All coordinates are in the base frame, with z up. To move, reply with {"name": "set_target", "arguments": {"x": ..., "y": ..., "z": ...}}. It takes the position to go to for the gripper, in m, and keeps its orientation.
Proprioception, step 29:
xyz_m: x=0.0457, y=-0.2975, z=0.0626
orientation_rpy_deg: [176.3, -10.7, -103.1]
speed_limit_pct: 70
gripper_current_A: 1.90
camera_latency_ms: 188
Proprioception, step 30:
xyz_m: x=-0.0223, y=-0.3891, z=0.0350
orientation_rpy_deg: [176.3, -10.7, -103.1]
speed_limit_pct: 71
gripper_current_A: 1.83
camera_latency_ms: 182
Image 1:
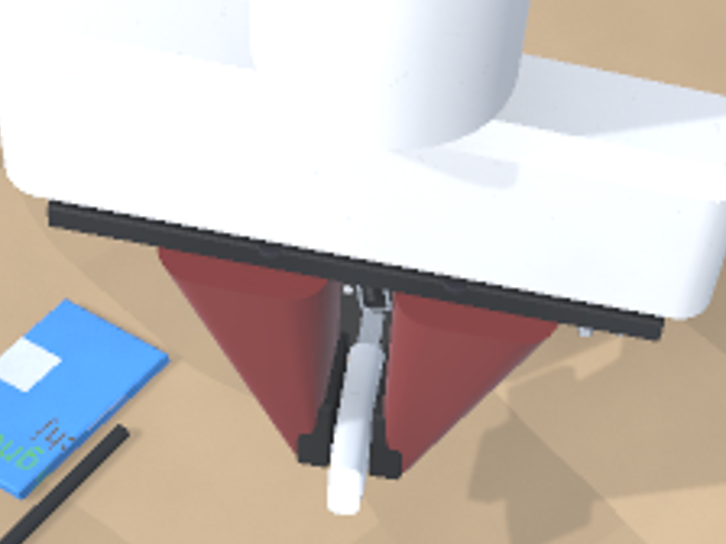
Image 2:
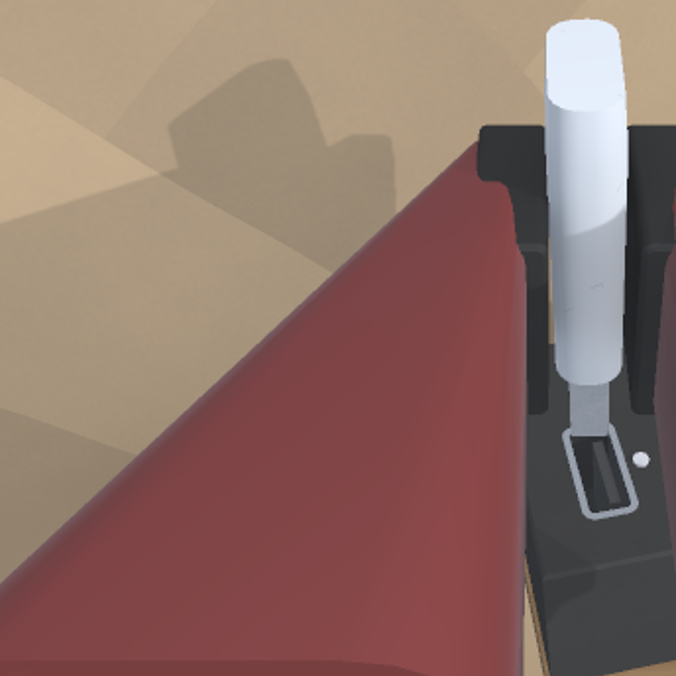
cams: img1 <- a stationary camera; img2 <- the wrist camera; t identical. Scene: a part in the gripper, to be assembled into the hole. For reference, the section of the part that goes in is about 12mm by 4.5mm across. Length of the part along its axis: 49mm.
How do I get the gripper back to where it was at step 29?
{"name": "set_target", "arguments": {"x": 0.0457, "y": -0.2975, "z": 0.0626}}

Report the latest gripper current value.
1.83 A
